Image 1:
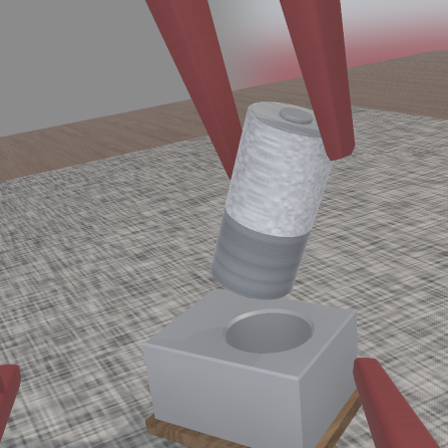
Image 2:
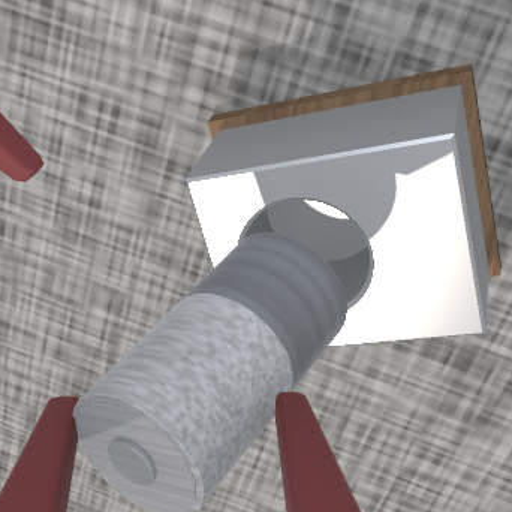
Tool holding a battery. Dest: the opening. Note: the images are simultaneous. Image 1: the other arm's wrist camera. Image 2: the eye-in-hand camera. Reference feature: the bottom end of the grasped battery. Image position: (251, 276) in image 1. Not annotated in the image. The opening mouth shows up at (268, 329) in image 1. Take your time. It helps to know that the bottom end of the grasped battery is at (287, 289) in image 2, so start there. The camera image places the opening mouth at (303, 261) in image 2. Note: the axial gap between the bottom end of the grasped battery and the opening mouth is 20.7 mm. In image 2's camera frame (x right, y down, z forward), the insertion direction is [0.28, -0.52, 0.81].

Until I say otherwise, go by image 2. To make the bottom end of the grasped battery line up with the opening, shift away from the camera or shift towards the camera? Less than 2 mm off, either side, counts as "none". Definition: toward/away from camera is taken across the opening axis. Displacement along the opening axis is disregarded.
away
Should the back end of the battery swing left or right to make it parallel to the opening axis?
right
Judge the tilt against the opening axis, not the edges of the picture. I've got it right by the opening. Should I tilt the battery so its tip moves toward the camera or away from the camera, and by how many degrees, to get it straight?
Tip away from the camera, 13°
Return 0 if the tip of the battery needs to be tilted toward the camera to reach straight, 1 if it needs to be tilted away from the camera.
1
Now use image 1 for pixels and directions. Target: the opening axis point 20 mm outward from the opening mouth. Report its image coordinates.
(263, 273)
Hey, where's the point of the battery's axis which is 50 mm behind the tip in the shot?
(295, 118)
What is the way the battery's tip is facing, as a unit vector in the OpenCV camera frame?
[-0.19, 0.82, 0.54]
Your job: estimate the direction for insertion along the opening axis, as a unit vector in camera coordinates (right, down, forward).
[0.12, 0.90, 0.43]
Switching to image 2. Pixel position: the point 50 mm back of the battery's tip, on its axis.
(134, 459)
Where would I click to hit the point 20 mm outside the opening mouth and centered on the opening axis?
(285, 308)
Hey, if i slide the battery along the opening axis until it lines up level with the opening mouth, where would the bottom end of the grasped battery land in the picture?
(306, 240)
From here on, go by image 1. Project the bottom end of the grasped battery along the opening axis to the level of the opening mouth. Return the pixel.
(257, 335)
